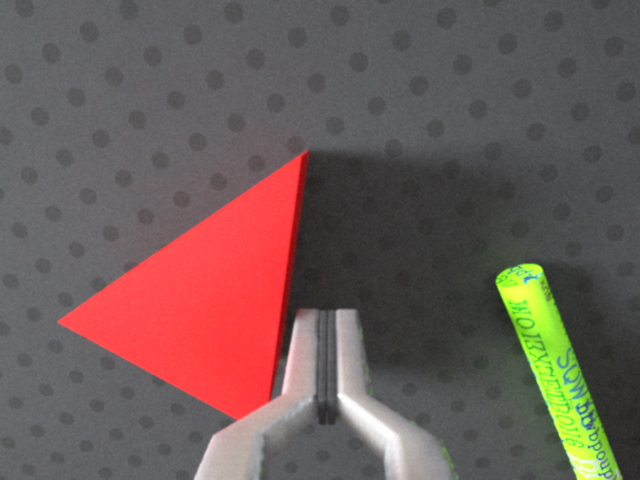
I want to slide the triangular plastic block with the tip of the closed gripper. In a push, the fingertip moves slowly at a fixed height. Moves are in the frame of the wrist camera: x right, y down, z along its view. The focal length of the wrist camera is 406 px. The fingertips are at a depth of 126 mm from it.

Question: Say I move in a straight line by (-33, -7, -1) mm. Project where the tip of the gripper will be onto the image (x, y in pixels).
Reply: (222, 301)

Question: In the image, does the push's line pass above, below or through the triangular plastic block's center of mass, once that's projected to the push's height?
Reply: Through it

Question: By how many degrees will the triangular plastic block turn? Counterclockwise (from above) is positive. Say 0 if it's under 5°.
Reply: 0
